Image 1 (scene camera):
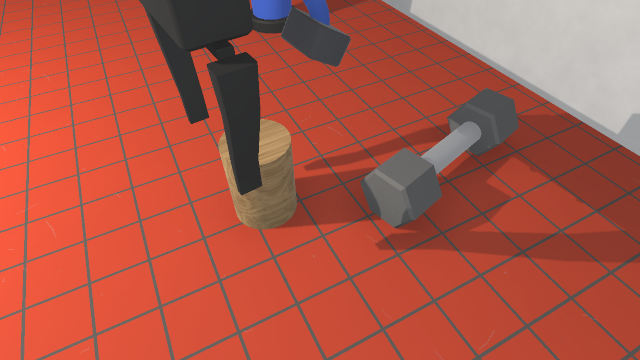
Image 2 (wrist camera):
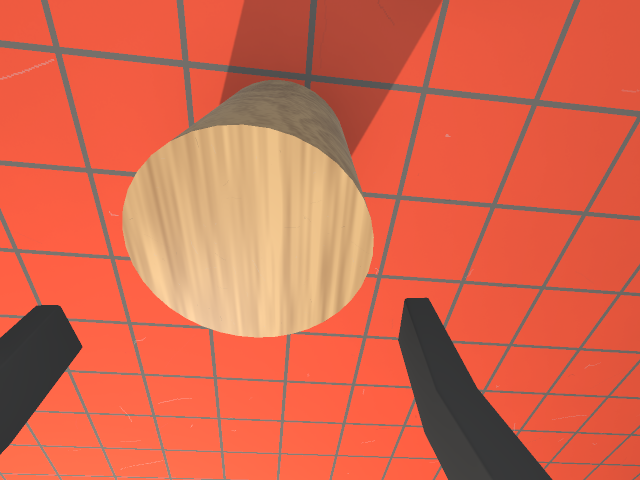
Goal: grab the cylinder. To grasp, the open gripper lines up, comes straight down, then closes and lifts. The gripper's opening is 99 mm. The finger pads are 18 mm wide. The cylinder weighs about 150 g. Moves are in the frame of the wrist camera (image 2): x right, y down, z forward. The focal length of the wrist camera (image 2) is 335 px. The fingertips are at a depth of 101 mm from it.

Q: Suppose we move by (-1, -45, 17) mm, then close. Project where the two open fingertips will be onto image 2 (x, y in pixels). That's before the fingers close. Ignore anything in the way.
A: (104, 187) and (386, 183)

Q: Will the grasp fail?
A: No.
